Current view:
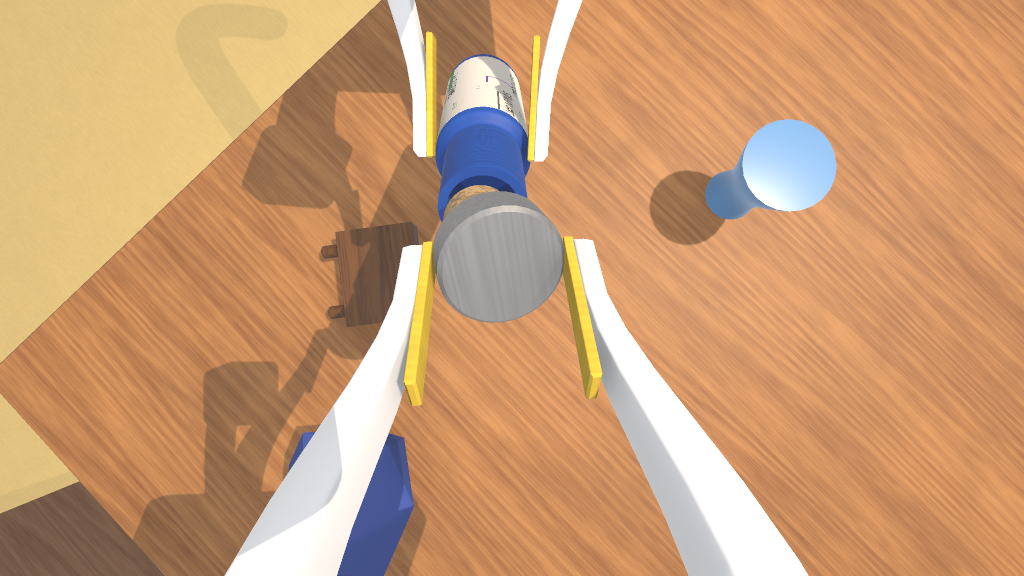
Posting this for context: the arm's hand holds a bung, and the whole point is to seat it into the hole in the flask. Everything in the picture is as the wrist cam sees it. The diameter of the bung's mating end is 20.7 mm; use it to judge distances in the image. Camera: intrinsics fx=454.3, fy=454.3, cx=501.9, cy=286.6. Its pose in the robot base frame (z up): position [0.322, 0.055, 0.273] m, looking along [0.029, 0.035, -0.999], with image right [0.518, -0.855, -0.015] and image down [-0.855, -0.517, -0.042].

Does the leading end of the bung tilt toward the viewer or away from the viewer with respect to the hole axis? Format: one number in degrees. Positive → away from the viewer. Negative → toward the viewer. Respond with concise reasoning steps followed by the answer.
Leading end at (478, 219)
20 mm back along its center line: (494, 250)
If it were straight, that would be at (477, 264)
The difference has a component of 12.1 px toward the viewer
At about 3.34 px/mm, that's 12.1 / 3.34 = 3.6 mm
Its rear end leans asin(3.6 / 20) = 10° that way, so its leading end points away from the viewer
Answer: 10
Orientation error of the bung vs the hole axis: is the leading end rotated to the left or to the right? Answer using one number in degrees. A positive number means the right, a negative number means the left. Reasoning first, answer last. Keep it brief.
Leading end at (478, 219)
20 mm back along its center line: (494, 250)
If it were straight, that would be at (477, 264)
The difference has a component of 16.4 px to the right
At about 4.19 px/mm, that's 16.4 / 4.19 = 3.9 mm
Its rear end leans asin(3.9 / 20) = 11° that way, so its leading end points to the left
Answer: -11
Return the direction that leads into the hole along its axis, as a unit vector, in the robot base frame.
[0.57, 0.39, -0.73]
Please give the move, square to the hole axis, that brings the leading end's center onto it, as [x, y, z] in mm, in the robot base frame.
[-0.6, -1.8, -1.4]
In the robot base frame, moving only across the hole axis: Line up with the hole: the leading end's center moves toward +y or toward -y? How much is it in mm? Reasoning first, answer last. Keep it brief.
Move to the right ≈ 1.3 mm, along [0.51, -0.86, -0.06]
Move away from the viewer ≈ 2.0 mm, along [-0.65, -0.33, -0.68]
y: 1.3 × -0.86 + 2.0 × -0.33 = -1.8 mm
Answer: 1.8 mm -y
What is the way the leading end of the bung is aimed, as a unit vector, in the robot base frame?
[0.33, 0.48, -0.81]
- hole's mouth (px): (483, 208)
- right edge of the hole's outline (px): (519, 209)
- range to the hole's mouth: 13.4 cm
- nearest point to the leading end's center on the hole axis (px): (483, 225)
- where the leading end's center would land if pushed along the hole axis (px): (478, 202)
